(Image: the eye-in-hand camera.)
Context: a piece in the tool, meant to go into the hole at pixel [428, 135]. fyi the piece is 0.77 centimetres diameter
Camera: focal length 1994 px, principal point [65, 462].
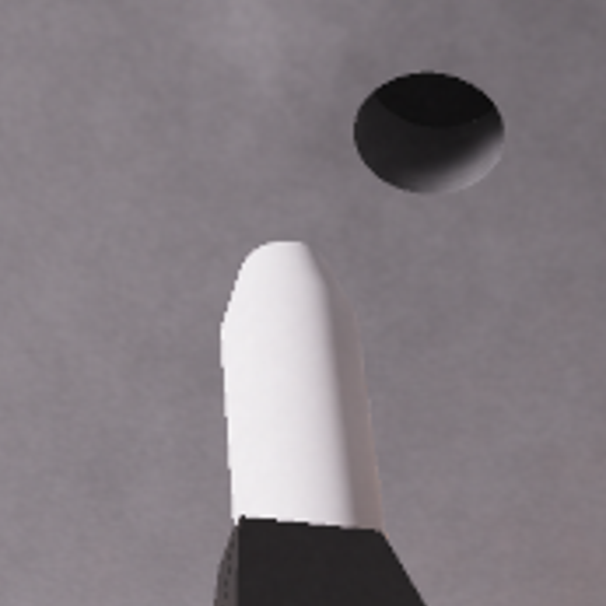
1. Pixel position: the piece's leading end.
[284, 272]
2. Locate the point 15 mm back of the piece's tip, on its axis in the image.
[304, 473]
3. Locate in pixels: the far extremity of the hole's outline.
[416, 193]
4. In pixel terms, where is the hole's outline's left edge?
[354, 123]
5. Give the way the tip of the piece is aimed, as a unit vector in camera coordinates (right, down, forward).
[0.00, -0.77, 0.64]
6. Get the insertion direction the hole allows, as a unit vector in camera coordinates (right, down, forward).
[0.21, -0.71, 0.67]
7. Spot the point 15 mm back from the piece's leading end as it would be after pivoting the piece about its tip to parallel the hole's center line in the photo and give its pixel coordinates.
[244, 457]
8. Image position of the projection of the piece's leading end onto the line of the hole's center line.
[416, 212]
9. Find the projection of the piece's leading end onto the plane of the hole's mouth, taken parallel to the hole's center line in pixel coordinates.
[300, 195]
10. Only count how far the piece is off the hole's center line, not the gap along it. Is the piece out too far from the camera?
Yes
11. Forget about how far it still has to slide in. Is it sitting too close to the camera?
No
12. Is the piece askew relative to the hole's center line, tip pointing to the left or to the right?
left
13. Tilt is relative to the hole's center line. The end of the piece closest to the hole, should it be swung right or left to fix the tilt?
It should be swung right.
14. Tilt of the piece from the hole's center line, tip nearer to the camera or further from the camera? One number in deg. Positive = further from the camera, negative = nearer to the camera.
-3
